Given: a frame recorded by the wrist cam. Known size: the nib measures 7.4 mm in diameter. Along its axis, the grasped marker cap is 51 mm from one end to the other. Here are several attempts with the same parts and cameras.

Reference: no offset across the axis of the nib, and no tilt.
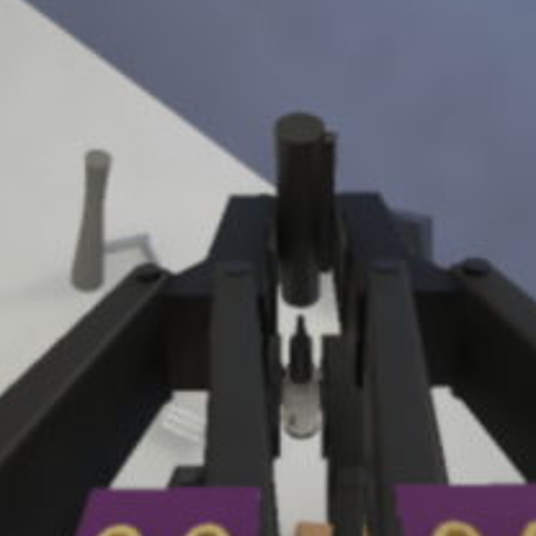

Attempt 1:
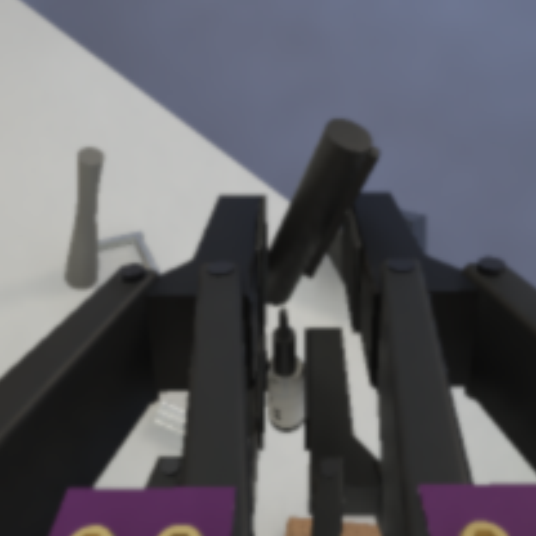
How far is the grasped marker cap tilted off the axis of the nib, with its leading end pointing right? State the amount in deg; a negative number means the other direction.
-19.9
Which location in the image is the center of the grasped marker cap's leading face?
[271, 290]
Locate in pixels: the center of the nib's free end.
[283, 310]
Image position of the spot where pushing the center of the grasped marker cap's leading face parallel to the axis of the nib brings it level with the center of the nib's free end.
[273, 318]
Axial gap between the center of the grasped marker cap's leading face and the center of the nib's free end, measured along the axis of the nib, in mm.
11.4 mm

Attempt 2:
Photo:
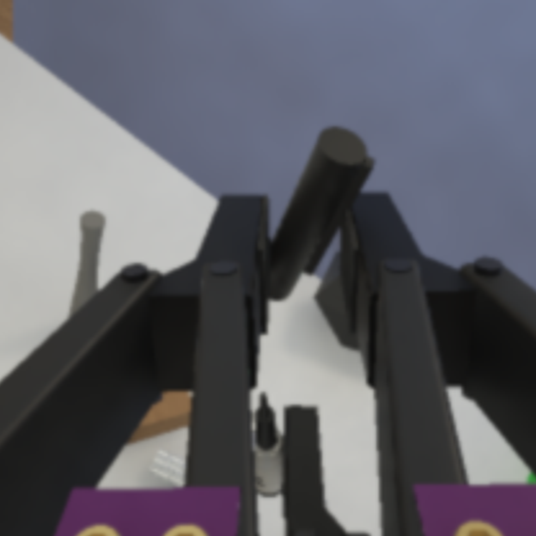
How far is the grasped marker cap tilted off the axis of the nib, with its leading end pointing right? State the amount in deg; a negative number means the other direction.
-16.9
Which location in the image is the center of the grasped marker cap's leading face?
[273, 284]
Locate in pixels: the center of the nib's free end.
[263, 394]
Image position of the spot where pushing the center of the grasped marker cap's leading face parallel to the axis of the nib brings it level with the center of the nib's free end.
[278, 390]
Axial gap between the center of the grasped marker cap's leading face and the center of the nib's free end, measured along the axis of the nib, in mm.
46.5 mm

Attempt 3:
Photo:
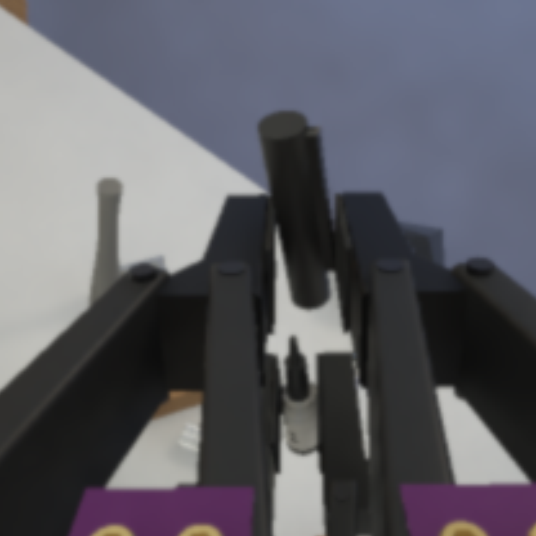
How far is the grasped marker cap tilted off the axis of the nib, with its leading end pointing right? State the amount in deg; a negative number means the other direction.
3.8
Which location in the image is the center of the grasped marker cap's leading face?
[310, 295]
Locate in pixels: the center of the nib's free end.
[293, 338]
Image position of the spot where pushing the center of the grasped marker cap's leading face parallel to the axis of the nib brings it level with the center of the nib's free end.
[314, 344]
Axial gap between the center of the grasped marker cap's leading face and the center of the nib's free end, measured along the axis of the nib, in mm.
20.1 mm

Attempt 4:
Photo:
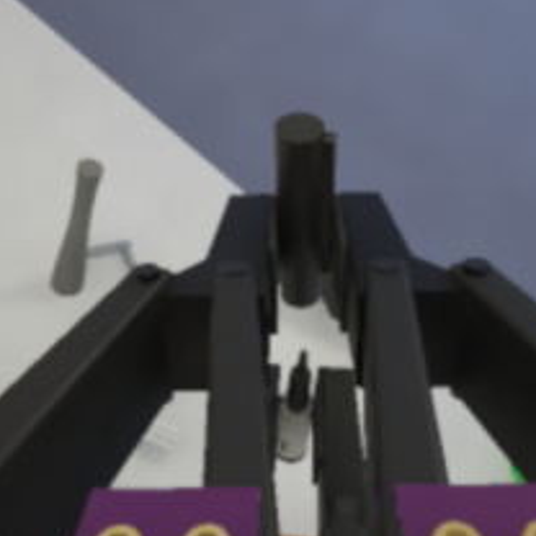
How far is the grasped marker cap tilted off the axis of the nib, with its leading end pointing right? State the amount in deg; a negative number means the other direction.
4.8
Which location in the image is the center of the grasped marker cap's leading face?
[300, 293]
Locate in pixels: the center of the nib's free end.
[303, 352]
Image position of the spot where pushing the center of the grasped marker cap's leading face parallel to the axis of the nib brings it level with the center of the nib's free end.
[293, 352]
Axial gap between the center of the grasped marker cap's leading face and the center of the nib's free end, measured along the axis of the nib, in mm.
25.3 mm

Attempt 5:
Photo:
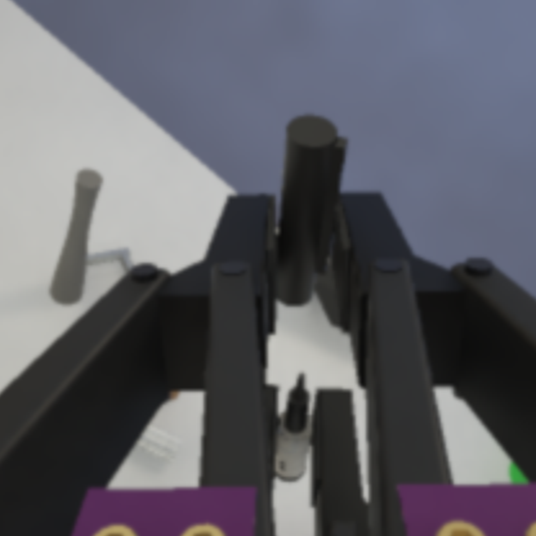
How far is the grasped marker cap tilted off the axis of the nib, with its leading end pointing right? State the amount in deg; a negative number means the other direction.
-0.2
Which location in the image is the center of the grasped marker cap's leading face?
[293, 291]
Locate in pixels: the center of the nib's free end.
[301, 375]
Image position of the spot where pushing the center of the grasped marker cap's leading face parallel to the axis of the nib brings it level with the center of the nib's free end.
[285, 359]
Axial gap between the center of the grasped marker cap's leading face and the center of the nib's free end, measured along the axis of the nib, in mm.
29.7 mm

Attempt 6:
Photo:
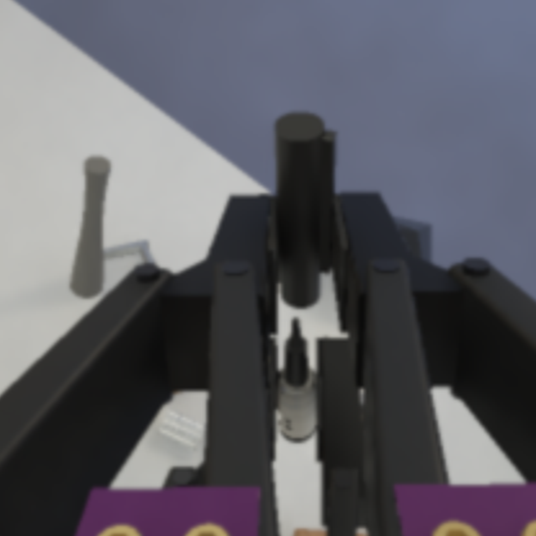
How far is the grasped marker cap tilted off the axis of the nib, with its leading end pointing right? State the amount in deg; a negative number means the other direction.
0.0
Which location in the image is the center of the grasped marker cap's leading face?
[300, 294]
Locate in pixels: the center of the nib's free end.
[295, 320]
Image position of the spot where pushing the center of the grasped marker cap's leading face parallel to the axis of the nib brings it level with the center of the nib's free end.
[300, 322]
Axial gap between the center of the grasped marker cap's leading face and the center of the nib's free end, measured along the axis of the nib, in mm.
11.2 mm

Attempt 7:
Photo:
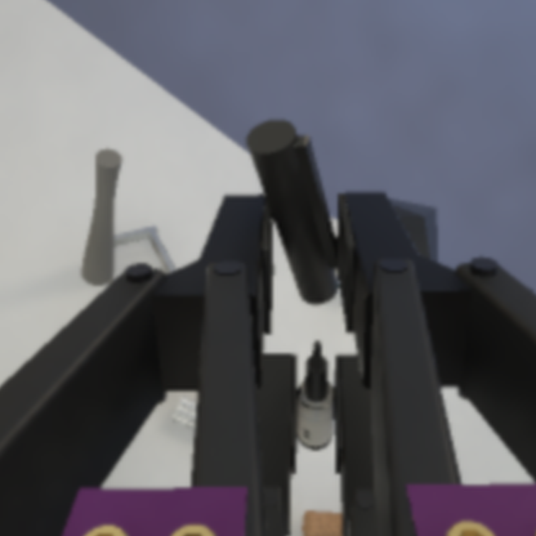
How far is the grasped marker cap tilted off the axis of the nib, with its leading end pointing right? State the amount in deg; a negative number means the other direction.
11.7
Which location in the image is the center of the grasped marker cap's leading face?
[318, 289]
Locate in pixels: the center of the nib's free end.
[317, 343]
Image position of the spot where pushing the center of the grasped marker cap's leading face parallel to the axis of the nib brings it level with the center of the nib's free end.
[317, 336]
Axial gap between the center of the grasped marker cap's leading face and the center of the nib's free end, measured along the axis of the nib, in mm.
21.1 mm
